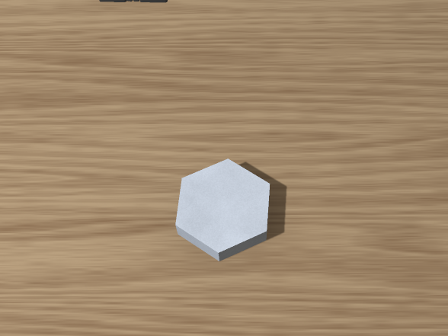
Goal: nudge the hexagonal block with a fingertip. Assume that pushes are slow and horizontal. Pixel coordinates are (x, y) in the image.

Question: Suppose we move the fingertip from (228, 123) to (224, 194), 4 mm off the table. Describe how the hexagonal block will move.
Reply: It slides along with almost no turn.
